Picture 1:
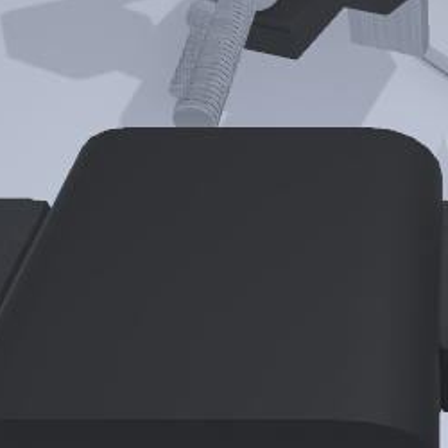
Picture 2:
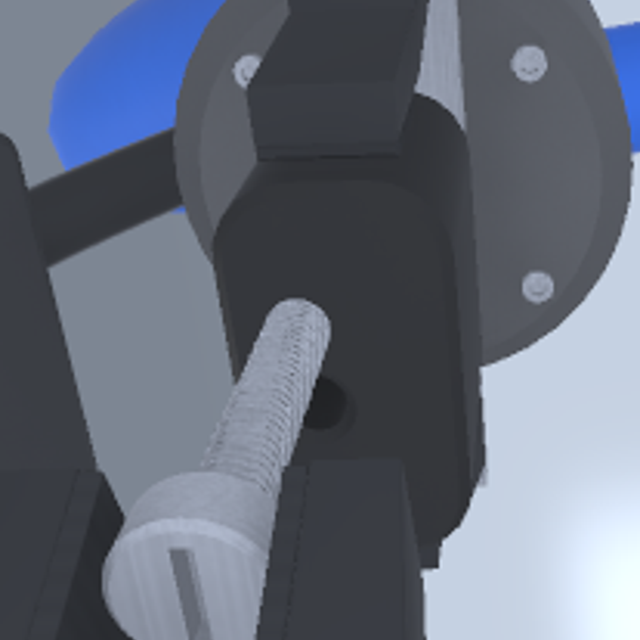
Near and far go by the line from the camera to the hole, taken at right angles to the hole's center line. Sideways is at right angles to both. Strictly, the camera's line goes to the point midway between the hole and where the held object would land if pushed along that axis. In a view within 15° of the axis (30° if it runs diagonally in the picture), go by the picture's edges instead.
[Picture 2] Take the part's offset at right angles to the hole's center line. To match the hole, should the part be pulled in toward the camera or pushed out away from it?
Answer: Pushed out
